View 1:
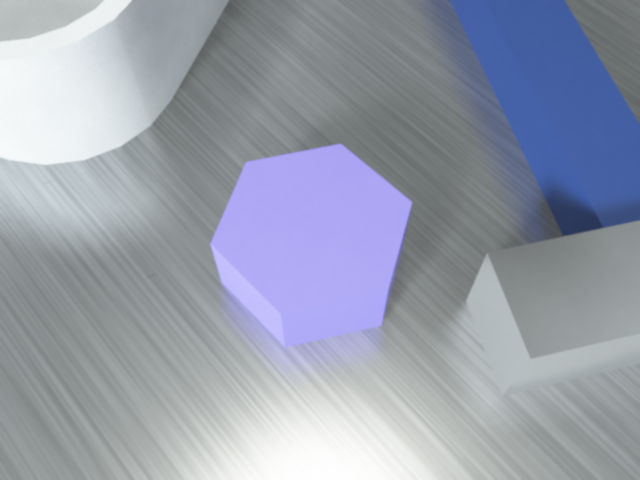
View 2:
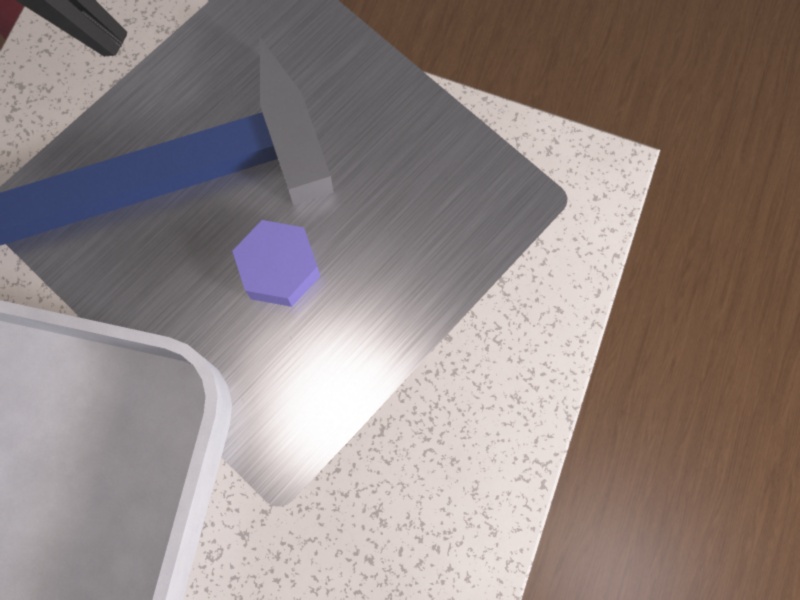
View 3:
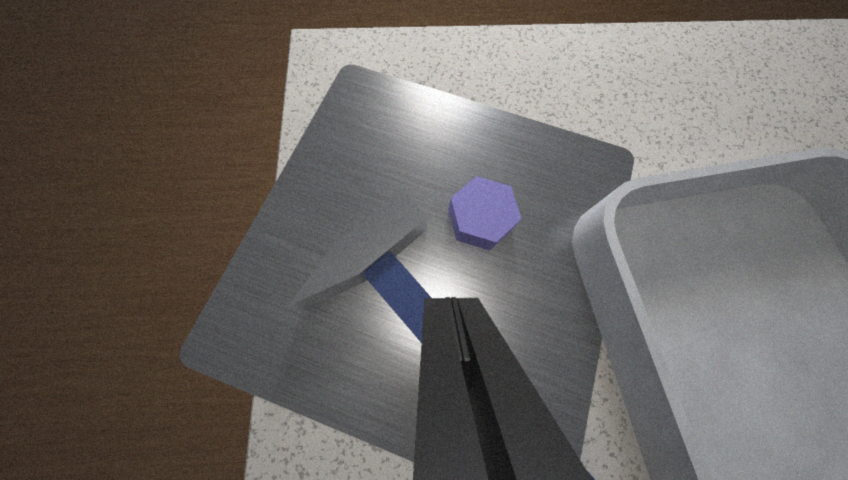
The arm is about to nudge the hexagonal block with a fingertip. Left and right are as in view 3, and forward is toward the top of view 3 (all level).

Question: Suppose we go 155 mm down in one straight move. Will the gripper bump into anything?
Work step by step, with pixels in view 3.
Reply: Path of the gripper's tip: [450, 311] to [430, 329]
Height above the table: 168 mm to 13 mm
After 142 mm, a finger hits the hammer at [431, 334].
Answer: Yes.
